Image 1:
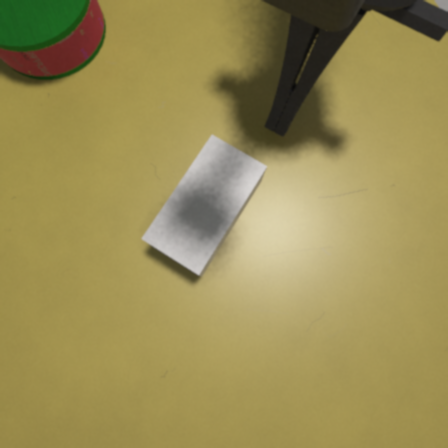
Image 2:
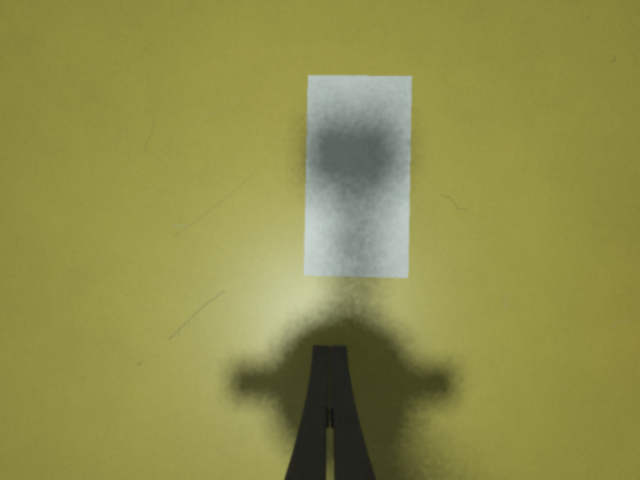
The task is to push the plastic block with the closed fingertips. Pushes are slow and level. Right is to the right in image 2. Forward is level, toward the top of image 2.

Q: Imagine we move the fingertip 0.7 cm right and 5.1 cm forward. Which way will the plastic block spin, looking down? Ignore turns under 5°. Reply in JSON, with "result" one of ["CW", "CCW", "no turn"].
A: {"result": "no turn"}
